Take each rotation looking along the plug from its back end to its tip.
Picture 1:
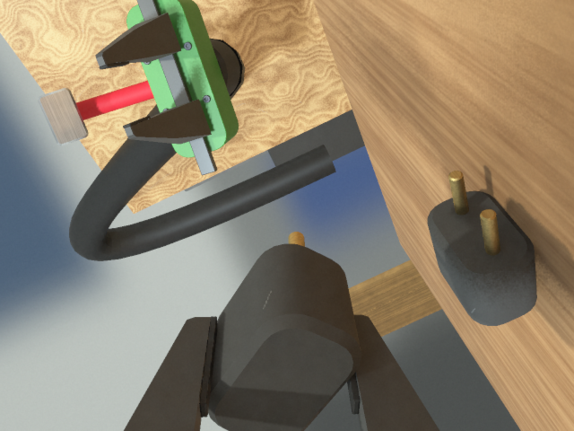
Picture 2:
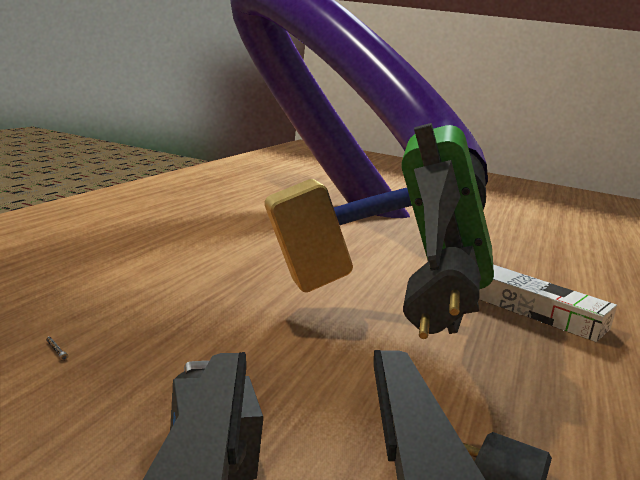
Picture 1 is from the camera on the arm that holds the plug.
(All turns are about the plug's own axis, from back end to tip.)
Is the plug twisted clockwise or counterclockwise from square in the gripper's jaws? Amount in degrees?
30° clockwise
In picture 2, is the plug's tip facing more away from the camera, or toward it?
toward
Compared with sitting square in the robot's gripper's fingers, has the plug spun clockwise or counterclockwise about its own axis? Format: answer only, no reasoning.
clockwise
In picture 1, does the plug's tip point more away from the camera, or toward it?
away
